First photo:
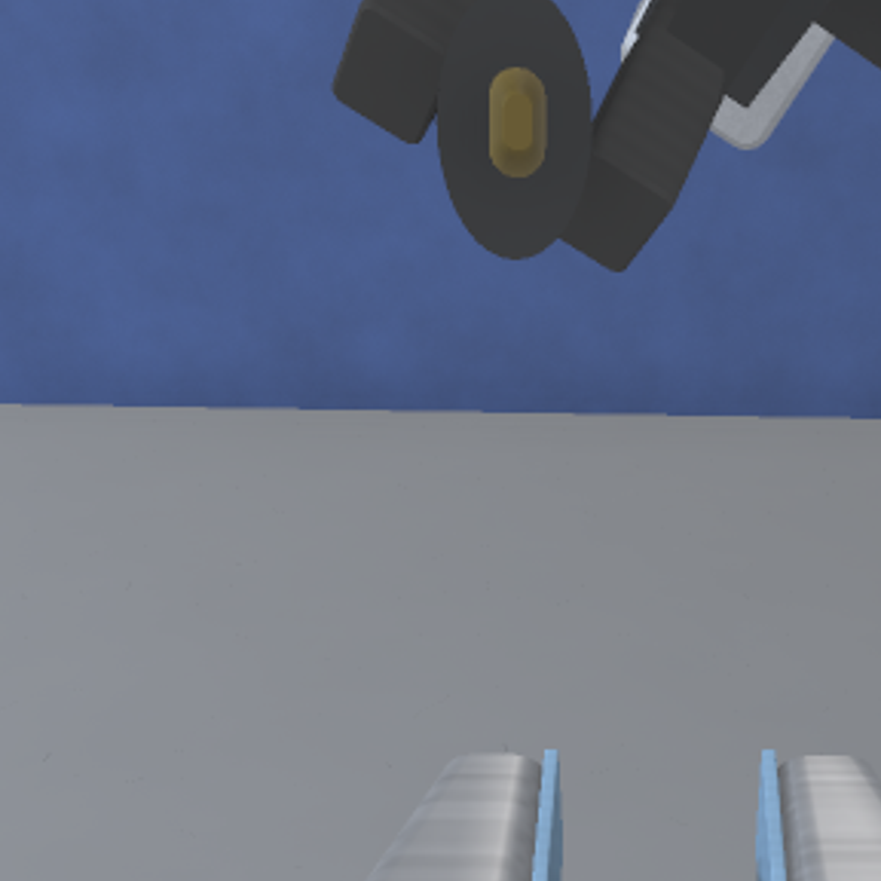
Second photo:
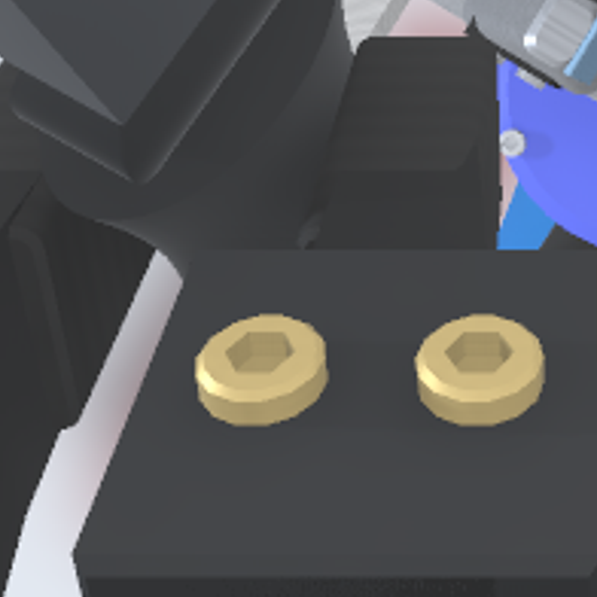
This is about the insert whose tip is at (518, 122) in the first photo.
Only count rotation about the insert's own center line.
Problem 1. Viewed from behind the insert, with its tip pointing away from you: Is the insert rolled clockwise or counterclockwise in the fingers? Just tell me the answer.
clockwise
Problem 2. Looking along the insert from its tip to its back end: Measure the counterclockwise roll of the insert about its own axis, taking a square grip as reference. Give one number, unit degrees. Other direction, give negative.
28.9
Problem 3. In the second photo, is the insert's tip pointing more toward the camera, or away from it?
away
